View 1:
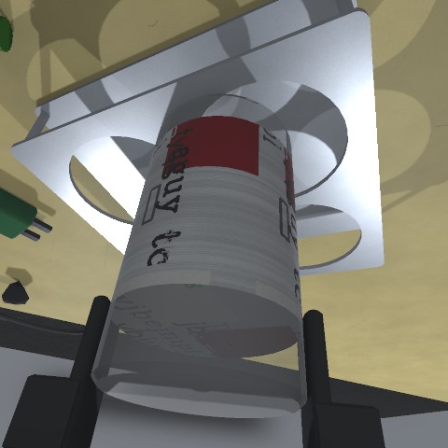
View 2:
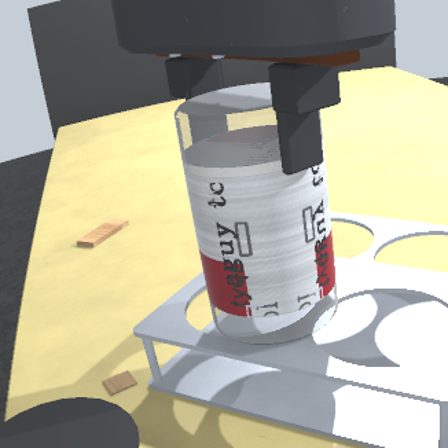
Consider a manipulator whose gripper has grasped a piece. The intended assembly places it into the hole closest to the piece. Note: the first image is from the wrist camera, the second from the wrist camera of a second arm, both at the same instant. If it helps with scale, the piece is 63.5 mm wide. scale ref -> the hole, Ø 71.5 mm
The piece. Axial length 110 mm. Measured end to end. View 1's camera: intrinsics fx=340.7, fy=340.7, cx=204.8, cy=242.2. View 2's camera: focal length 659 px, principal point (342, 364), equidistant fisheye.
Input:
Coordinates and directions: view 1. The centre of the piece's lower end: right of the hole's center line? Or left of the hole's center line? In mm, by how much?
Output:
Left, 20.8 mm
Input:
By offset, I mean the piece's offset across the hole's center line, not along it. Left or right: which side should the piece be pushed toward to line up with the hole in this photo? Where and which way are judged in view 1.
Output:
right
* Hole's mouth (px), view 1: (267, 152)
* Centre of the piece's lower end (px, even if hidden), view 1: (223, 152)
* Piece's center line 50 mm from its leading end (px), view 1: (214, 236)
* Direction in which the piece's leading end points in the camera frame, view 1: [0.10, -0.82, 0.57]
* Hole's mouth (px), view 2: (251, 299)
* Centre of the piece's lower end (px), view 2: (275, 311)
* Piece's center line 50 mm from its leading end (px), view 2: (262, 221)
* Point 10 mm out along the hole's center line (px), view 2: (248, 283)
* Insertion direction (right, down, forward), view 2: [0.07, 0.81, 0.58]
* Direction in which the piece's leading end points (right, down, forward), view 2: [0.08, 0.81, 0.58]
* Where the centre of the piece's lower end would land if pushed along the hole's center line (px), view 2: (276, 312)
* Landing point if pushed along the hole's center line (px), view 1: (223, 152)
